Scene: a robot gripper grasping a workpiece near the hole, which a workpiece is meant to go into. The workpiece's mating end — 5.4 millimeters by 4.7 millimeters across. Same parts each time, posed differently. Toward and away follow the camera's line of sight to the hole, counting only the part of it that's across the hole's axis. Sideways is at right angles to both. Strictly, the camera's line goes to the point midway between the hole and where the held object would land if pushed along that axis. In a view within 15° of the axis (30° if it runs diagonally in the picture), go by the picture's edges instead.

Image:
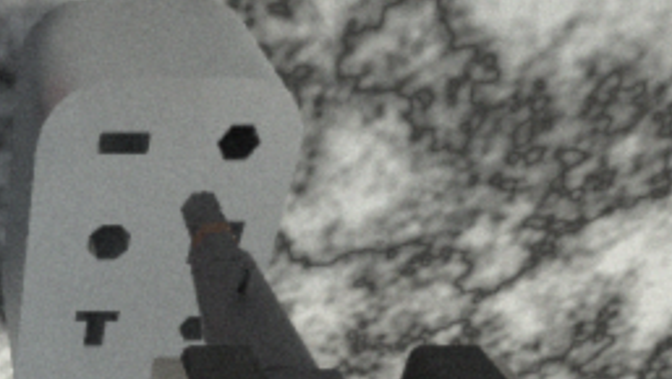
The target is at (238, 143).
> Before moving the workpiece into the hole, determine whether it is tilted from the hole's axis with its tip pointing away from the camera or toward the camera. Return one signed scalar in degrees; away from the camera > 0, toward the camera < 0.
0

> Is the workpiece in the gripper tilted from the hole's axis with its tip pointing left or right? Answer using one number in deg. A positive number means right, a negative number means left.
1

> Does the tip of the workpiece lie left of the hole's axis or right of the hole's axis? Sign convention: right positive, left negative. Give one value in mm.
-7.9

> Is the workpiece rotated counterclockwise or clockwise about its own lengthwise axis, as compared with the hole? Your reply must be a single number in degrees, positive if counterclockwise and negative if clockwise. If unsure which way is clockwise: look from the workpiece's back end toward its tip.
2

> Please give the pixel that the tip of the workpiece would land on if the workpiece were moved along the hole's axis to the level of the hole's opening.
(174, 146)

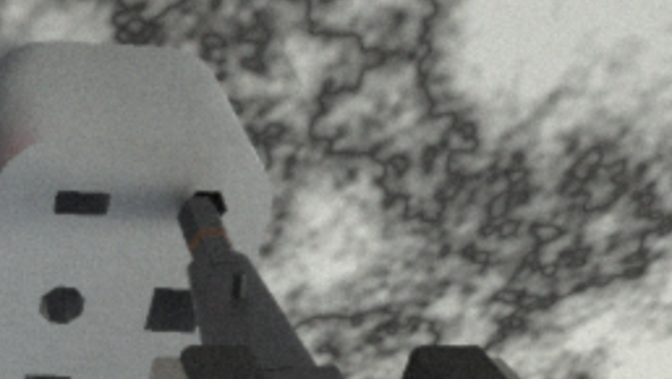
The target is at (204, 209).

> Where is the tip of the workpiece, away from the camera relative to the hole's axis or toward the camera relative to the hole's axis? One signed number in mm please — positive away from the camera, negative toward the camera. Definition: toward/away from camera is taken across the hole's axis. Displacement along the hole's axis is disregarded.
-1.0

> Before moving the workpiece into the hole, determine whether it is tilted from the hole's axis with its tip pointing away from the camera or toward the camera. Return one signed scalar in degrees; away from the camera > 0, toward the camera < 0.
1

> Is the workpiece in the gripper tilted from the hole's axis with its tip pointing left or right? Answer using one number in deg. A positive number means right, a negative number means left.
0

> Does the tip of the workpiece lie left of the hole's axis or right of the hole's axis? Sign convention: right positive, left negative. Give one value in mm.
-1.1

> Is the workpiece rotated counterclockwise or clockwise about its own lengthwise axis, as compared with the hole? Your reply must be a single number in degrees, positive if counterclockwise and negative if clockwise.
12

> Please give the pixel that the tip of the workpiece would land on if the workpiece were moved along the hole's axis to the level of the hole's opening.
(193, 207)

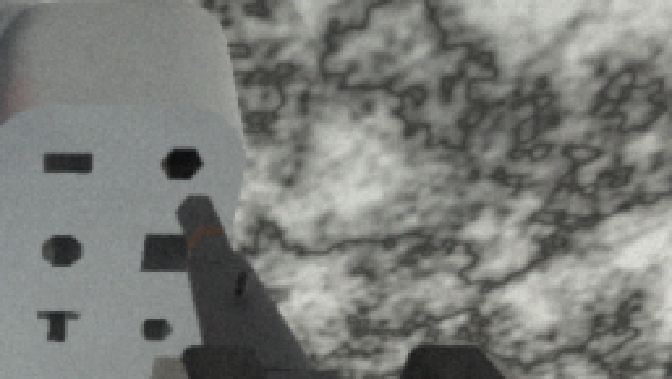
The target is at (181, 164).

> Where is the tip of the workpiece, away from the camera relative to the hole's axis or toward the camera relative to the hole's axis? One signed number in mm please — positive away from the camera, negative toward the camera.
-4.2

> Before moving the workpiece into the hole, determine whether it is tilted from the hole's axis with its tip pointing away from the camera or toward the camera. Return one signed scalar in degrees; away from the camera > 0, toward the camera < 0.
5

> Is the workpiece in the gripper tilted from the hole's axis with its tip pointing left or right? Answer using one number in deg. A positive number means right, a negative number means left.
-8

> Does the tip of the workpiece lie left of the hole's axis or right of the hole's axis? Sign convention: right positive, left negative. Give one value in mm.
0.9

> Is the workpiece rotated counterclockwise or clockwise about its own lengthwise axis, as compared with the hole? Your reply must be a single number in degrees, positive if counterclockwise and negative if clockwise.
-4

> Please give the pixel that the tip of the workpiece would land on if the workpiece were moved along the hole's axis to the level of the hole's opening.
(185, 138)

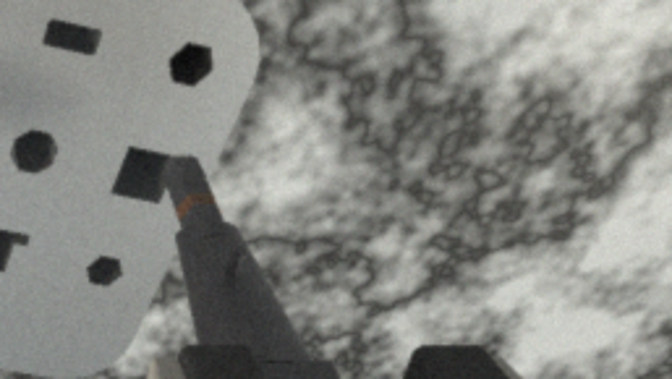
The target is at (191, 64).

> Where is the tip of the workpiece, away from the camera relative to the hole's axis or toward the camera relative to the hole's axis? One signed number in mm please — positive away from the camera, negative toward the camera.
5.8

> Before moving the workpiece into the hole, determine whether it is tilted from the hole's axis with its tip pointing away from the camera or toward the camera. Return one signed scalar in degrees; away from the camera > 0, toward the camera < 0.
-8

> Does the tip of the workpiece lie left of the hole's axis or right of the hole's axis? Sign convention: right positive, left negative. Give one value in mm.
-6.3

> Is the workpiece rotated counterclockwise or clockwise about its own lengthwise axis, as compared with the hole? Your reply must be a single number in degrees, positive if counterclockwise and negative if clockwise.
15

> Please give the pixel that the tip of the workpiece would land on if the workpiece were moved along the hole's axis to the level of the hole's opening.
(162, 123)

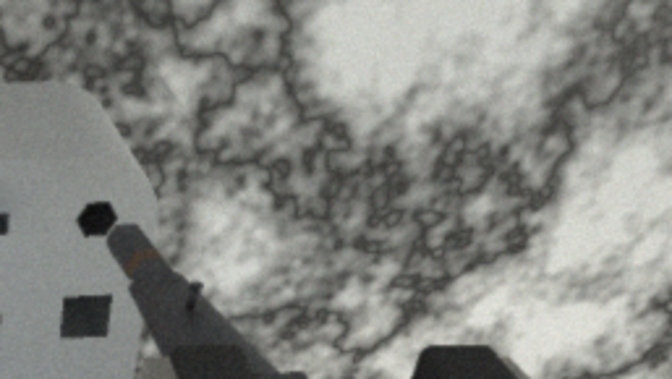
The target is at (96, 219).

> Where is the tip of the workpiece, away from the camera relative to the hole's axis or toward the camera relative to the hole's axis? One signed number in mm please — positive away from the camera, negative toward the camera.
-2.5

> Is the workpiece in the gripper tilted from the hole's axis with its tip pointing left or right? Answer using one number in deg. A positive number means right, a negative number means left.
-5

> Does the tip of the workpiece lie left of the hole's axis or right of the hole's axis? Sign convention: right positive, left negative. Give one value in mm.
1.9

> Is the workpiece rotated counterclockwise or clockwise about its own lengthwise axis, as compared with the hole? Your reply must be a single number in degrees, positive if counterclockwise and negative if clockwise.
-1

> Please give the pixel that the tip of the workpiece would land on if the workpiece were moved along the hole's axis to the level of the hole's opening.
(101, 199)

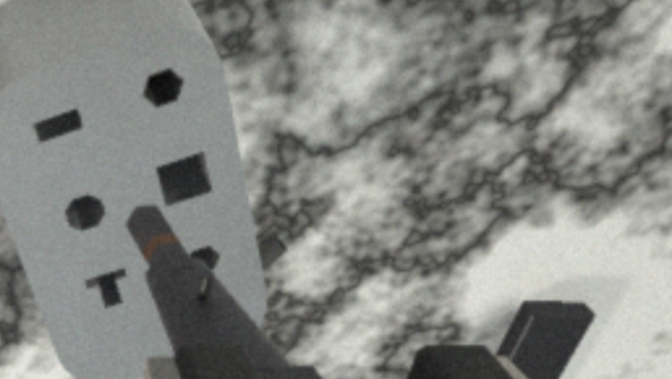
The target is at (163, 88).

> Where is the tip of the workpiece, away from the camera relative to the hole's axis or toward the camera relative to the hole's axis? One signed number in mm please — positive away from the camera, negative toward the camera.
0.7

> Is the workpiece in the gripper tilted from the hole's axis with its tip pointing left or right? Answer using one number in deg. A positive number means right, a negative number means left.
-7

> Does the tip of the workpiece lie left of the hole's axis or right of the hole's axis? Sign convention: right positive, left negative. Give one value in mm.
-8.9

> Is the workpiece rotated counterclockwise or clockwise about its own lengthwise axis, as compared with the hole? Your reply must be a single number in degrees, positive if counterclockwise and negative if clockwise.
-17

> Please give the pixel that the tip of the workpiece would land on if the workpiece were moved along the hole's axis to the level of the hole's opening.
(108, 117)
